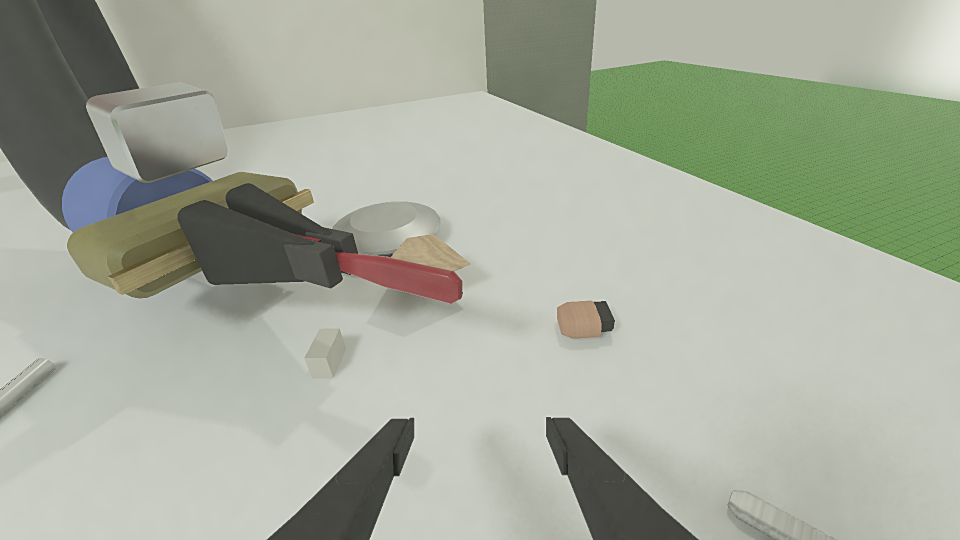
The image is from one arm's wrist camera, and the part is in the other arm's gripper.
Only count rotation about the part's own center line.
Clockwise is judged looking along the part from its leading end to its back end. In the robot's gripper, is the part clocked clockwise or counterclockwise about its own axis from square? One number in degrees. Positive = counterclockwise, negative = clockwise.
-7
